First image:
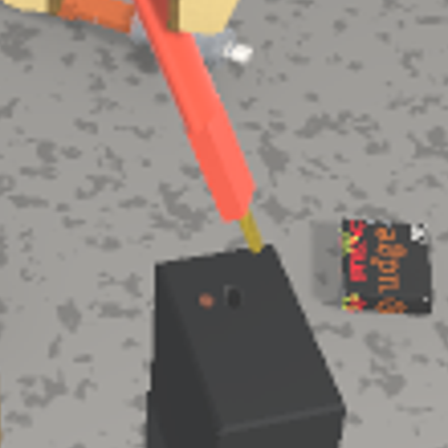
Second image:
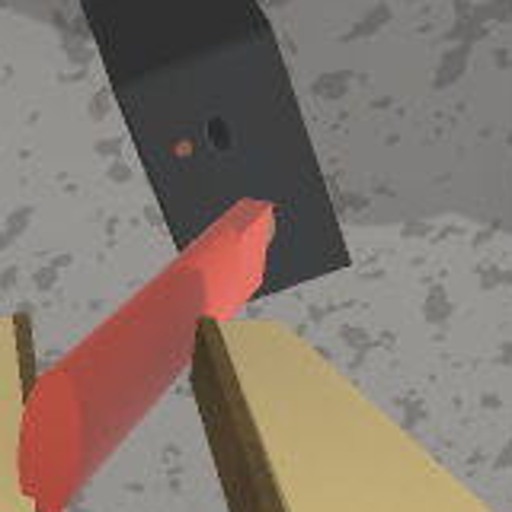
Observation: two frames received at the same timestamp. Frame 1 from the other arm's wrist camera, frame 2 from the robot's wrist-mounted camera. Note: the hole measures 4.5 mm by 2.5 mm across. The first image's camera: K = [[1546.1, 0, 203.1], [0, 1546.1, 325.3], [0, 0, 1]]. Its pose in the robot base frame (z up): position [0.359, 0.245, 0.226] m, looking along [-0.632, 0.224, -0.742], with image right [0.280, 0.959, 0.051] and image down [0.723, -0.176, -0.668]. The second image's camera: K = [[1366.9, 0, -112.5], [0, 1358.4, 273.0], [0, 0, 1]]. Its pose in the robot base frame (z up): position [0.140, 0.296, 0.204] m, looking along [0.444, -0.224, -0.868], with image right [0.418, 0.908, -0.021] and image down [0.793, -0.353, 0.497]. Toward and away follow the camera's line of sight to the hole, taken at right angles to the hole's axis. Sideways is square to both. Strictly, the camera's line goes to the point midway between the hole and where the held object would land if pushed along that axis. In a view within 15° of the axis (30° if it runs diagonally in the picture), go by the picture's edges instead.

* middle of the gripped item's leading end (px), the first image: (257, 248)
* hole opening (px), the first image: (234, 297)
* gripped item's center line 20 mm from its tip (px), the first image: (206, 124)
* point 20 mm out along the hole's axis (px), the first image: (243, 198)
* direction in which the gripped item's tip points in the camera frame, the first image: [0.36, 0.80, 0.49]
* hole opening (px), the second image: (218, 133)
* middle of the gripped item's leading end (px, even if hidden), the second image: (267, 225)
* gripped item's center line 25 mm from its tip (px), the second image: (208, 285)
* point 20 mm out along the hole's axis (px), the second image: (255, 212)
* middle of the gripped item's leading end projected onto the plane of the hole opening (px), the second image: (239, 166)
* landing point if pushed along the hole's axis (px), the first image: (250, 320)

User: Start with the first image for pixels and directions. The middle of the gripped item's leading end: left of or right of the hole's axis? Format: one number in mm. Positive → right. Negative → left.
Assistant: +2.7

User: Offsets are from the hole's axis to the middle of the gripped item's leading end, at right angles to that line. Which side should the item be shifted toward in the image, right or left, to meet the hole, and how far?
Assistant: Left, 2.7 mm

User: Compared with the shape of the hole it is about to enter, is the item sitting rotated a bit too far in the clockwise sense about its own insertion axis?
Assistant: Yes

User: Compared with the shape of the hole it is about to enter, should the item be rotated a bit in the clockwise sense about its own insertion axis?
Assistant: No

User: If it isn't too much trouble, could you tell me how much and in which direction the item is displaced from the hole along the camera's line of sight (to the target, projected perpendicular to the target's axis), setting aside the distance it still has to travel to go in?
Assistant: 4.3 mm toward the camera

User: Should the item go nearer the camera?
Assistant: No

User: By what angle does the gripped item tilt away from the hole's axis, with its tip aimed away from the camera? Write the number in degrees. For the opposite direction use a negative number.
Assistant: -14.6

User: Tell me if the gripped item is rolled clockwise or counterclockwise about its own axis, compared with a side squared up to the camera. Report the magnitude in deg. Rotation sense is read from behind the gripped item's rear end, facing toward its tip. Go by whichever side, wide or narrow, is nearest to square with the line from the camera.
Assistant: Hard to tell from this view: somewhere between 42.0 degrees clockwise and 7.0 degrees counterclockwise. I'd look again from closer, or from another side.

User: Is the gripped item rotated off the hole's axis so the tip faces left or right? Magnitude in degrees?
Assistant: right, 25.1 degrees

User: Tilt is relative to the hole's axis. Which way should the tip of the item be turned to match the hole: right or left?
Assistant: Left
